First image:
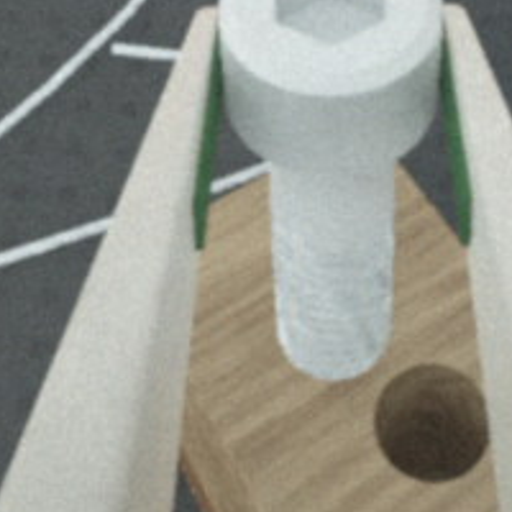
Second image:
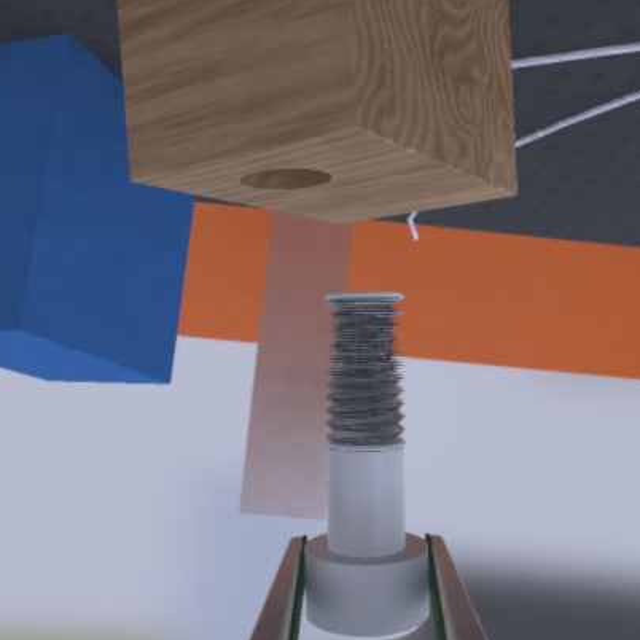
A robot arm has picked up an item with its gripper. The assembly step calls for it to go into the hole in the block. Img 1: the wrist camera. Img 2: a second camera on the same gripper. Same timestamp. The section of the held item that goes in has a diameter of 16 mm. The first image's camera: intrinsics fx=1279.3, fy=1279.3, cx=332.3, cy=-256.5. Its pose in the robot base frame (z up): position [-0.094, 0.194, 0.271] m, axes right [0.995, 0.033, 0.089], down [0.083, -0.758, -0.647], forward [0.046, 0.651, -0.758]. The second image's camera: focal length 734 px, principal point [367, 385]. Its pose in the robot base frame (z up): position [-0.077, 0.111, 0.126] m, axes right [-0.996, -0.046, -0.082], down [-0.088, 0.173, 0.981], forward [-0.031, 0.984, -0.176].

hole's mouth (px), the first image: [432, 421]
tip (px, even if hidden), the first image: [333, 327]
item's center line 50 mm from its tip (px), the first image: [331, 88]
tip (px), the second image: [363, 293]
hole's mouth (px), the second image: [286, 179]
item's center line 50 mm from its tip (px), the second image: [366, 545]
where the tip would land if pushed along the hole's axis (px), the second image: [357, 178]
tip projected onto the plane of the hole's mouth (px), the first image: [341, 406]
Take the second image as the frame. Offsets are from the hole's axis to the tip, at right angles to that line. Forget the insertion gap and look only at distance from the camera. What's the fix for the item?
Move it toward the camera.
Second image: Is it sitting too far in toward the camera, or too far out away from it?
Too far out away from it
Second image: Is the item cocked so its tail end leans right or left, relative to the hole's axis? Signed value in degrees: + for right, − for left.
-3
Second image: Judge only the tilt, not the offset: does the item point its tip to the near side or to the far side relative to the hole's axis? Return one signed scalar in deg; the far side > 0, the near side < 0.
-2
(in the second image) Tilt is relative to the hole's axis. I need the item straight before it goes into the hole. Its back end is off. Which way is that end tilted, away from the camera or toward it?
Away from the camera.
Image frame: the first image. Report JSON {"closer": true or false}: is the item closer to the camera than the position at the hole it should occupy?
{"closer": false}
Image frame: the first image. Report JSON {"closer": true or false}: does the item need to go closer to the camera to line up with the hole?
{"closer": true}
